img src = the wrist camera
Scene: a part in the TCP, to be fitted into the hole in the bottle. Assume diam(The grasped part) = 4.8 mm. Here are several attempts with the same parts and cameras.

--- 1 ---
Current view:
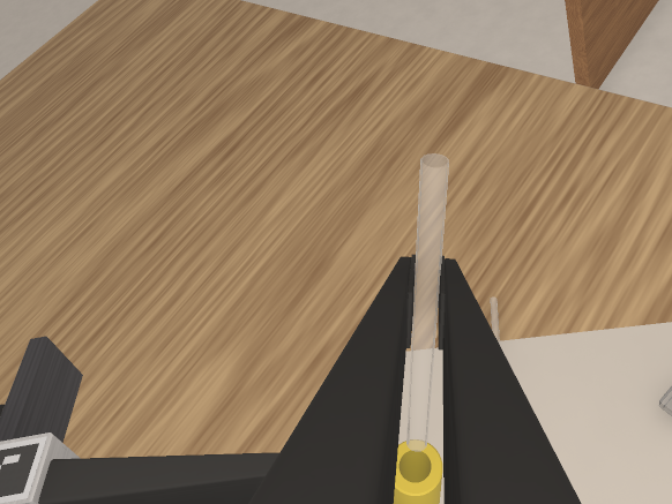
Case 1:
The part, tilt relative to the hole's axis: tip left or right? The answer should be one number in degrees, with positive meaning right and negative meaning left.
-1
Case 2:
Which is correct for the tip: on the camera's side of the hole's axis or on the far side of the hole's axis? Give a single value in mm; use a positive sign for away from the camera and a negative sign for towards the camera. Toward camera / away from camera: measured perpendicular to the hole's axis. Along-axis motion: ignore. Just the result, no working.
+3.6
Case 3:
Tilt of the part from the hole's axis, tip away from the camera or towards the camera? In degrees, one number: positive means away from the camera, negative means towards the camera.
-11
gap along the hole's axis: 4.3 mm

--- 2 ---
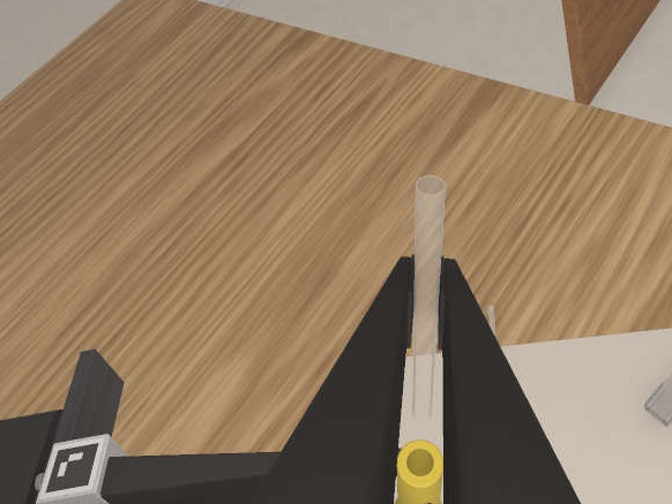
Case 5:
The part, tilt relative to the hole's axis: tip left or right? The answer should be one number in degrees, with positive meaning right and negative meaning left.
0
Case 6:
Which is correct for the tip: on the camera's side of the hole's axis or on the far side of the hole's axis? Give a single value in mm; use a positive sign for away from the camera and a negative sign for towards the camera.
0.0
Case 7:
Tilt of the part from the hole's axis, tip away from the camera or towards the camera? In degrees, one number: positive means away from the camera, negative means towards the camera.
0
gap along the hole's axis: 28.3 mm

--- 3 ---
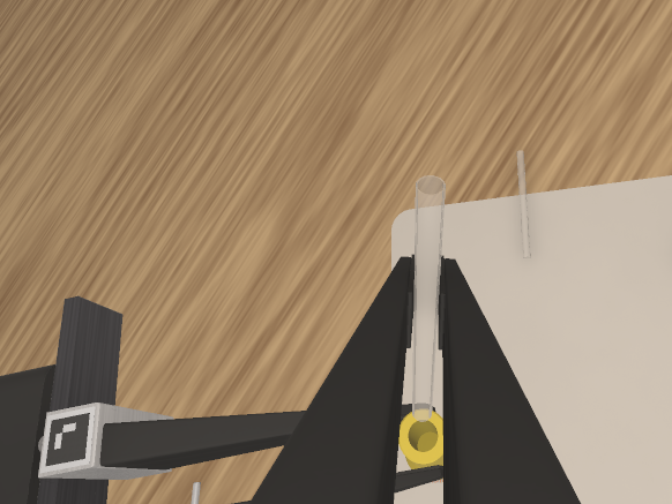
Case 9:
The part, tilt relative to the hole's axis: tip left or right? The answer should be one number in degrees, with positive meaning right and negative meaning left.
-5
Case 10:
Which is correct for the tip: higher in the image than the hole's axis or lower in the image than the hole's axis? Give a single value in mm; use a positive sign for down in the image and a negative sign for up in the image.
-4.5
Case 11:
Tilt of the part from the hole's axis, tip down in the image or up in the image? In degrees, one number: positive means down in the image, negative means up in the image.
+20
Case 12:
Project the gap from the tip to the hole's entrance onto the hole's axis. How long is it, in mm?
Hard to tell from nearly end-on: probably 0 to 11 mm. A side view would settle it.

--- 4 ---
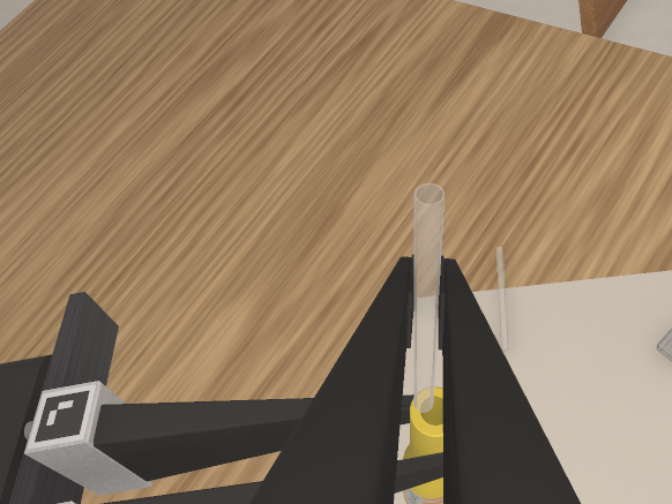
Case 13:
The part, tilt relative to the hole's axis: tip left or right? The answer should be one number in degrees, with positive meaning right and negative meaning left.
0
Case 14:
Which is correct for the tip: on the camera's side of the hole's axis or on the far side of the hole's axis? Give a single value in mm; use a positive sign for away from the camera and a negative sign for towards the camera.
-0.7
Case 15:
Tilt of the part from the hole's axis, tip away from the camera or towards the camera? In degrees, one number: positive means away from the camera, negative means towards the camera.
-2
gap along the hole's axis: 5.8 mm

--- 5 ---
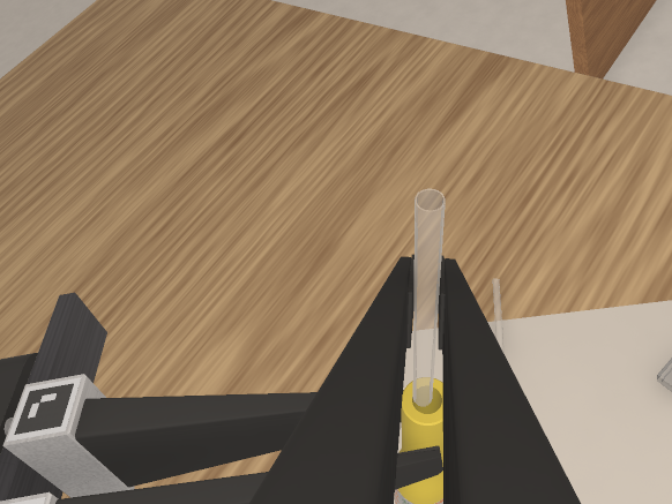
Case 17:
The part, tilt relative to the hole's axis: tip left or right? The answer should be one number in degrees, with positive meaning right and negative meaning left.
0
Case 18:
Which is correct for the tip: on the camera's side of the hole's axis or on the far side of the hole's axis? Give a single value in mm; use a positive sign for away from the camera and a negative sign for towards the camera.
+0.5
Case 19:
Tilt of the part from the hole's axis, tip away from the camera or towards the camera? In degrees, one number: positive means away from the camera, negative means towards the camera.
+5
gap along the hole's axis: 0.4 mm

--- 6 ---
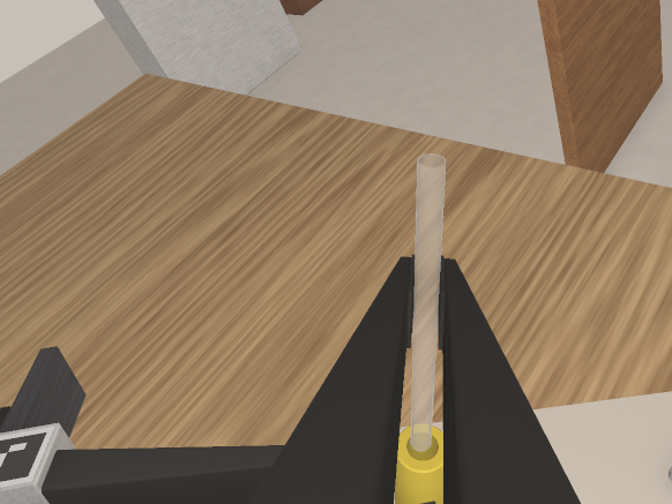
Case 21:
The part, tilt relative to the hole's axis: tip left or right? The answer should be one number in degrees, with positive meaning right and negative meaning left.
0
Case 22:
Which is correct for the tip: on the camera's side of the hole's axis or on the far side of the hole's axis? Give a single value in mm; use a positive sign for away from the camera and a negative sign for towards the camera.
-0.4
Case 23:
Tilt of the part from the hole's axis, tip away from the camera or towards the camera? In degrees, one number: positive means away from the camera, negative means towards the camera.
0
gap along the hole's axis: 1.9 mm

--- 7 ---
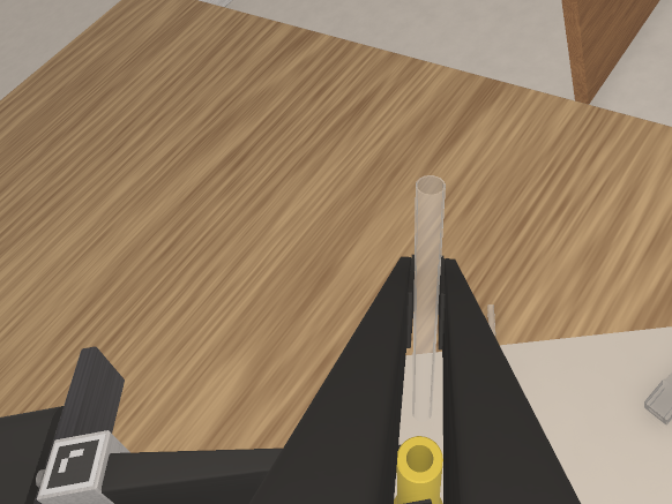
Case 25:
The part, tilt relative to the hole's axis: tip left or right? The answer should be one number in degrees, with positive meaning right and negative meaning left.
0
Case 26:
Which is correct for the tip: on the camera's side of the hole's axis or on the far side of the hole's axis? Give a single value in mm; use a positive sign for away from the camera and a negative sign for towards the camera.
-1.0
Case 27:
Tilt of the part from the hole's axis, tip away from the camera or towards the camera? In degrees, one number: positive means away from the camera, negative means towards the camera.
0
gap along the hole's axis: 28.1 mm

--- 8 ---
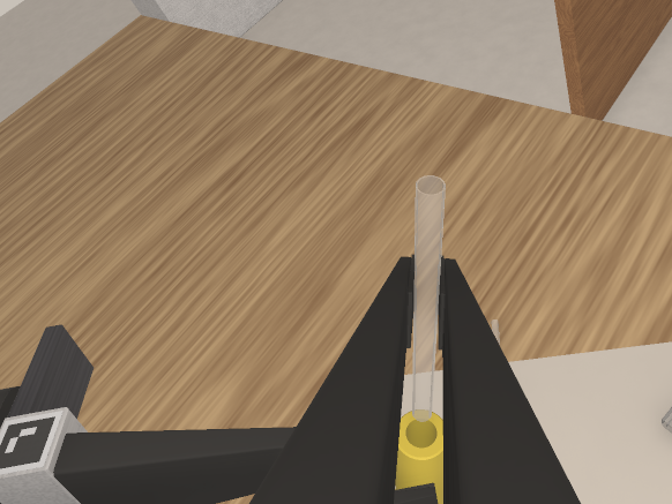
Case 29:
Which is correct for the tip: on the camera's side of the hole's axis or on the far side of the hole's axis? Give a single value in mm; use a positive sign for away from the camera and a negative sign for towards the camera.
+4.5
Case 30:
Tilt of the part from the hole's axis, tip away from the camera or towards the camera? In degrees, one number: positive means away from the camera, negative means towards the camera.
+4
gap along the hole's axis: 1.5 mm
